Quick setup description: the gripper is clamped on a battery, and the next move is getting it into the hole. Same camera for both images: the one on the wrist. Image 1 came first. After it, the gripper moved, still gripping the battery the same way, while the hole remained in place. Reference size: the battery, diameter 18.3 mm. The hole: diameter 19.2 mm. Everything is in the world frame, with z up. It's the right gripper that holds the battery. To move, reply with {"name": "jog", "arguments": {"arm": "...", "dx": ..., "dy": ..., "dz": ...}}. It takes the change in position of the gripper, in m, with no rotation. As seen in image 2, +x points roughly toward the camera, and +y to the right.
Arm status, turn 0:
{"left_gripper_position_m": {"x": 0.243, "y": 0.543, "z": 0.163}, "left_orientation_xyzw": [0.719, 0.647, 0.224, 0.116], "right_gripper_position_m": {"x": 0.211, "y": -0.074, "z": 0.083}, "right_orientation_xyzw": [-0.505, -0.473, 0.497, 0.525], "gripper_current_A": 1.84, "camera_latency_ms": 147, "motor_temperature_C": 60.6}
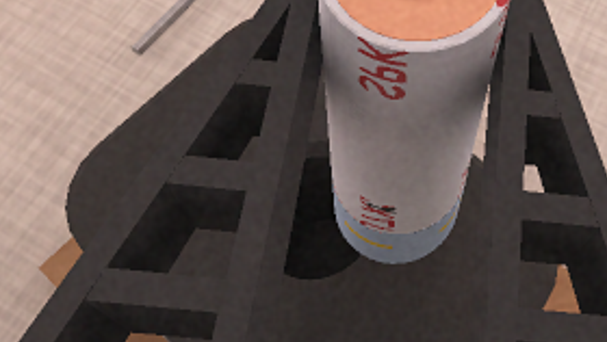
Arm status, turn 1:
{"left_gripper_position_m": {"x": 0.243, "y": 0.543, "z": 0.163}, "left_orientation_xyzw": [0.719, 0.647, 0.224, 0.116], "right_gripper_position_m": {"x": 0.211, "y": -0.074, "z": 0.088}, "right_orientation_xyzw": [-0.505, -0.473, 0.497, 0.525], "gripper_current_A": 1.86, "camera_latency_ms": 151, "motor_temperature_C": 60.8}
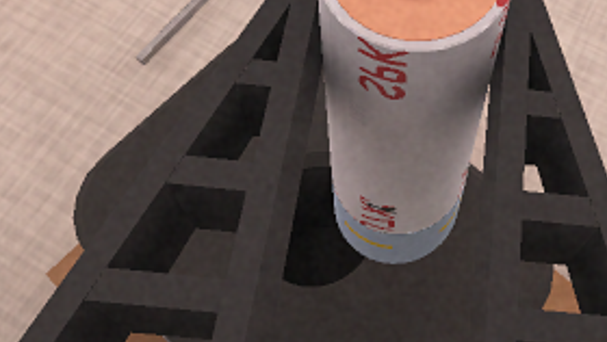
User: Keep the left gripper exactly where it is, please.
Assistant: {"name": "jog", "arguments": {"arm": "left", "dx": 0.000, "dy": 0.000, "dz": 0.000}}
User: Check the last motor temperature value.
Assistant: 60.8 C
